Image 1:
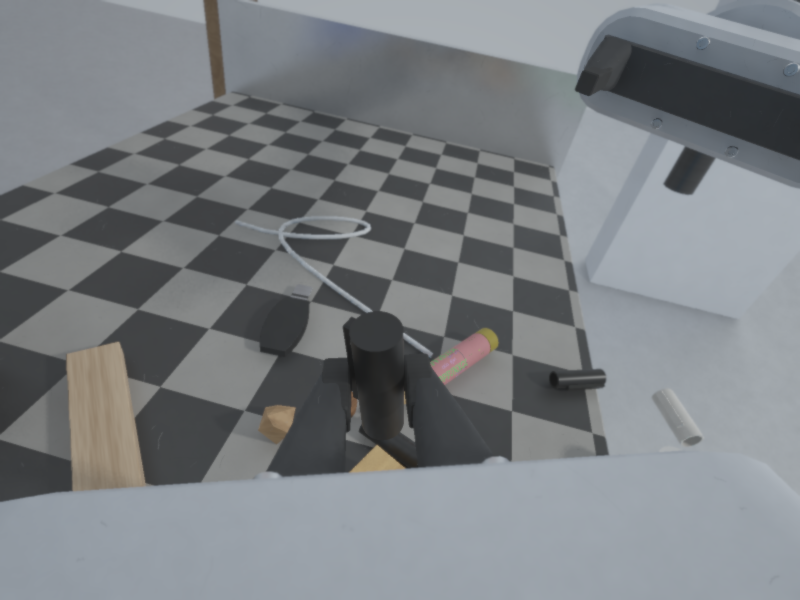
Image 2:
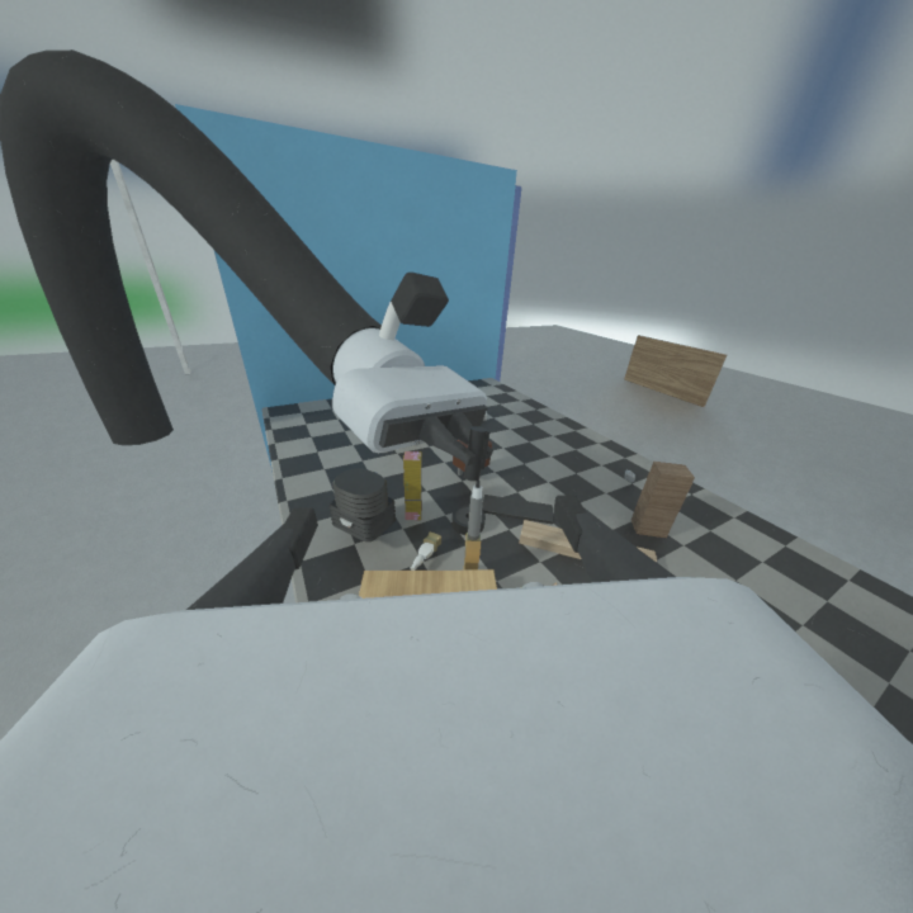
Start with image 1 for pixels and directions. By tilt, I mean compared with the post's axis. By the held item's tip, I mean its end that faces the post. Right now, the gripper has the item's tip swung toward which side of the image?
Right

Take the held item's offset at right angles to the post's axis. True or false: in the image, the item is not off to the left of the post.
True

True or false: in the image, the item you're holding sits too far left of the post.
False

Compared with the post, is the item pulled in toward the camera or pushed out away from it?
Pushed out
